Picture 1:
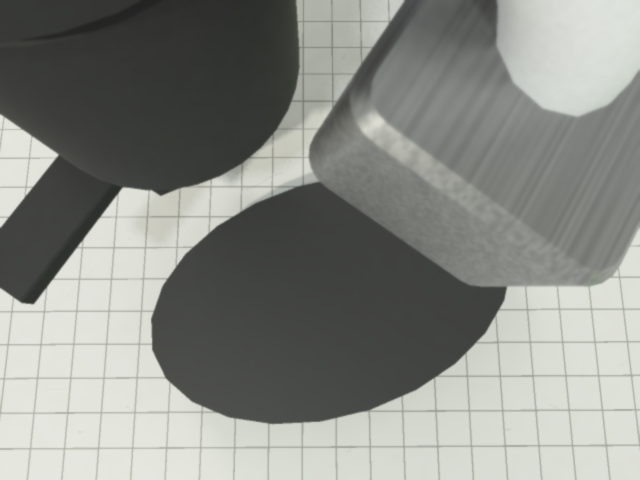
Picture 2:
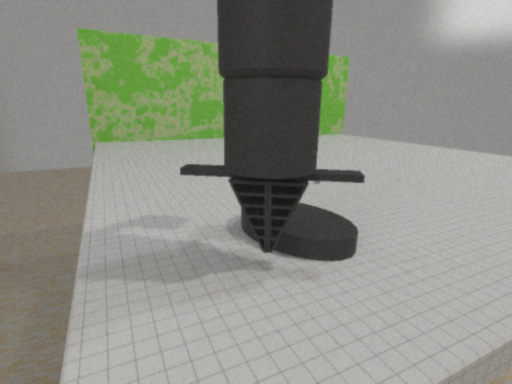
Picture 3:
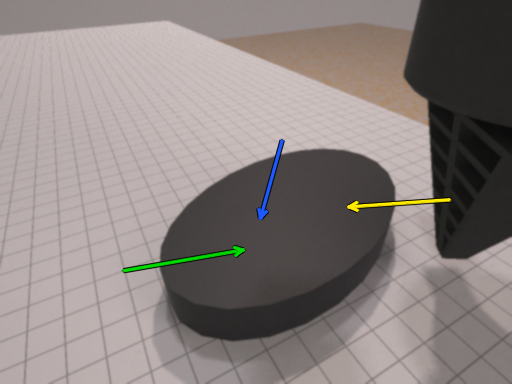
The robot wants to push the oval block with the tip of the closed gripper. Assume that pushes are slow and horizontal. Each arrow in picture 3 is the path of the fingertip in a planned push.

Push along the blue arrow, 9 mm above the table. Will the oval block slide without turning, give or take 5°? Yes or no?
No
